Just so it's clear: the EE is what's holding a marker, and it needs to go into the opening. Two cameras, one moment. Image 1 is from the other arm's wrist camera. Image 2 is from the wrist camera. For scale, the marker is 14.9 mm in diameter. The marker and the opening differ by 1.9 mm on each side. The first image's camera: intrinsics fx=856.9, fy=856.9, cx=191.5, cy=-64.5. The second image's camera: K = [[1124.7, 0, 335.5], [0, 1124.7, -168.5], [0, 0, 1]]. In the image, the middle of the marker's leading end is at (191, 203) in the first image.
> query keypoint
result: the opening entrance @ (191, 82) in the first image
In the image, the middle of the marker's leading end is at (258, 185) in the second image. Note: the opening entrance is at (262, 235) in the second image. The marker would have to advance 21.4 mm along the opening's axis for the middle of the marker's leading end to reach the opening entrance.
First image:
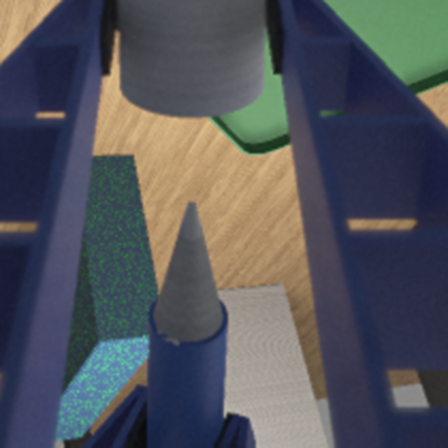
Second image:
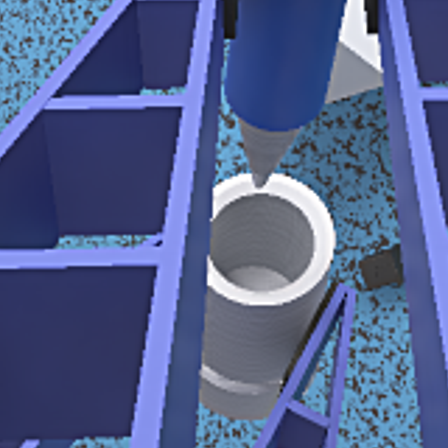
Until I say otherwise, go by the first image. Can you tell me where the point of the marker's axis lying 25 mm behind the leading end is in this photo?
(188, 318)
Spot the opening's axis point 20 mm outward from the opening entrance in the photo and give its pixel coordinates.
(192, 182)
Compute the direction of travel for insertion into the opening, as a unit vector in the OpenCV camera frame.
[-0.01, -0.96, -0.29]
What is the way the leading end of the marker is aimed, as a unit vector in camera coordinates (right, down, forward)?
[0.03, -0.95, -0.31]
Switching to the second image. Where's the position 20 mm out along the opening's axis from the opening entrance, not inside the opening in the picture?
(269, 168)
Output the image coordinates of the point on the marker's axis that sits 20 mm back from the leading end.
(272, 107)
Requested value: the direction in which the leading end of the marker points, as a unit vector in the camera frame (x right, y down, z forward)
[-0.14, 0.77, 0.62]
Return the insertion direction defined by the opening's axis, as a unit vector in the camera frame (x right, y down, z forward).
[-0.10, 0.77, 0.63]
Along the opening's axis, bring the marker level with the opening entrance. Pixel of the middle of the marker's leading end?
(251, 257)
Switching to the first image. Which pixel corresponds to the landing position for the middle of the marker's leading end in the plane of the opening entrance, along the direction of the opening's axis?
(190, 94)
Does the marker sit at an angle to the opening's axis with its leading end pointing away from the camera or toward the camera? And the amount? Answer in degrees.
Toward, 1°
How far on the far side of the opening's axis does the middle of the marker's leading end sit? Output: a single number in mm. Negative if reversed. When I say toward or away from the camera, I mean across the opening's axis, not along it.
-4.5
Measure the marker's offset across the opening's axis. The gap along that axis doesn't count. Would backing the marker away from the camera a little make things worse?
No
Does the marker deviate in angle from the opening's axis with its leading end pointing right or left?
Right
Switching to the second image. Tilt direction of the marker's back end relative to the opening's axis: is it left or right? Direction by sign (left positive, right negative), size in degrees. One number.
-2
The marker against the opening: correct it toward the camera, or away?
away
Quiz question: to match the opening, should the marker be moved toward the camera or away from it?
Away from it
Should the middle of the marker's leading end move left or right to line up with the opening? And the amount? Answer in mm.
Right, 1.5 mm
